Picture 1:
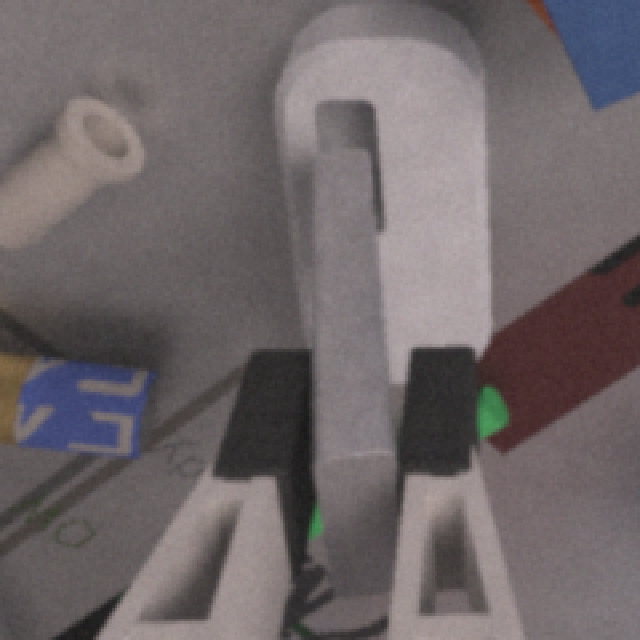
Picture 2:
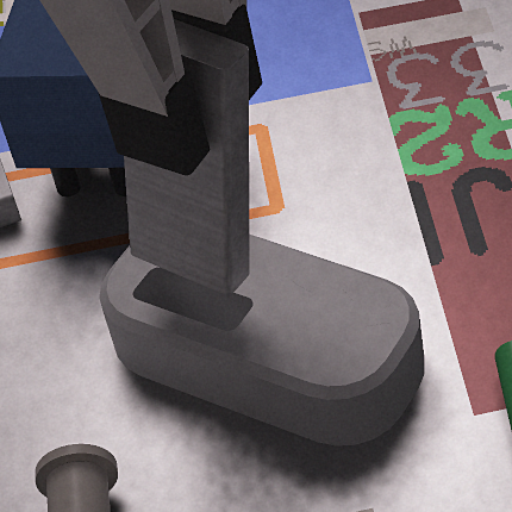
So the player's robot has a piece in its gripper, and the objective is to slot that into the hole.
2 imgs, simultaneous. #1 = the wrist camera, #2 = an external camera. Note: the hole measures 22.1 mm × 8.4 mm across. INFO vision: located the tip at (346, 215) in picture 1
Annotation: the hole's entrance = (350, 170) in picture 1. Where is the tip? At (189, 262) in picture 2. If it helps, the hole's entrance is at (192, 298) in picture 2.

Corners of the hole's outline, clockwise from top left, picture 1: (312, 101), (374, 99), (386, 235), (328, 237)
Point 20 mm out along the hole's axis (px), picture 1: (335, 251)
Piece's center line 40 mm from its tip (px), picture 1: (359, 453)
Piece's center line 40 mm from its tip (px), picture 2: (183, 83)
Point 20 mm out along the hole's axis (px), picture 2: (172, 221)
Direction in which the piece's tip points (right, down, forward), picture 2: [-0.08, 0.74, 0.66]
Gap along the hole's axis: 9.8 mm
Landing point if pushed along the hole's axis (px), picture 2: (199, 299)
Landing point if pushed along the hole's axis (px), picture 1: (353, 178)
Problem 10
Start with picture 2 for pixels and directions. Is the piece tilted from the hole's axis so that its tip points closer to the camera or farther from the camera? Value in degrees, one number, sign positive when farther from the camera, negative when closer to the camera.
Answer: -1
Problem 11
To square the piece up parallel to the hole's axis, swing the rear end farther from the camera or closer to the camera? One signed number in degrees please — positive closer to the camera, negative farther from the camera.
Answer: 1
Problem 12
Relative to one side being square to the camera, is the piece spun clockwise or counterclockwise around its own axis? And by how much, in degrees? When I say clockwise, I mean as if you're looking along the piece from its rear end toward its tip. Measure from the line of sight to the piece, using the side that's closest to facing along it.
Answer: Clockwise, 34°
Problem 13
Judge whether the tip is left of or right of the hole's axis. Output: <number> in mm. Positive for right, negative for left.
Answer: 1.1
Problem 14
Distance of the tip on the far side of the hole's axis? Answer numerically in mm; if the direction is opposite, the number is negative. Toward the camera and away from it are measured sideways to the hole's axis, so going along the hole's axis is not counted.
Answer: -0.6
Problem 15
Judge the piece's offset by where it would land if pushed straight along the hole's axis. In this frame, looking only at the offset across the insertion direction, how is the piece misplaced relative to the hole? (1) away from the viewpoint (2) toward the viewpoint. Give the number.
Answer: 2
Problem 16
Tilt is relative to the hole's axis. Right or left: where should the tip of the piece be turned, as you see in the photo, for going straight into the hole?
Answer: right
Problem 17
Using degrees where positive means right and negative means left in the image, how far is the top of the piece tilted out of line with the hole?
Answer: 9°
